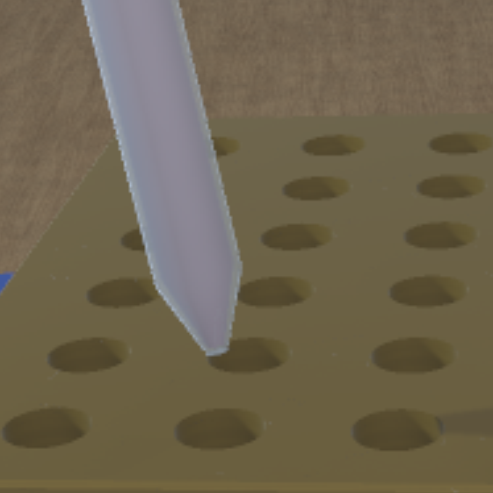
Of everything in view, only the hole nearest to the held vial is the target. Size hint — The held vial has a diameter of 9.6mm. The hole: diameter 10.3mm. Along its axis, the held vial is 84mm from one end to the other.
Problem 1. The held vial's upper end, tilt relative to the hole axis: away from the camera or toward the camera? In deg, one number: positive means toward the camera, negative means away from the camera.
-9
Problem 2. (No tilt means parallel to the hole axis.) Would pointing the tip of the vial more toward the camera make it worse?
Yes
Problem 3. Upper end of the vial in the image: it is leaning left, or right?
left
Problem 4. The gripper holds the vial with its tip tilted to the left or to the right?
The tip is tilted to the right.
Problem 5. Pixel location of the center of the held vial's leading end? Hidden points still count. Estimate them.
(217, 351)
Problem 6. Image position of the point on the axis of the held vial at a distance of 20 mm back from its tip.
(173, 174)
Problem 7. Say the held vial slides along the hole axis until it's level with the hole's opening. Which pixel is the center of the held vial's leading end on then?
(224, 425)
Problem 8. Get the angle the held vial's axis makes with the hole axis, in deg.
13°
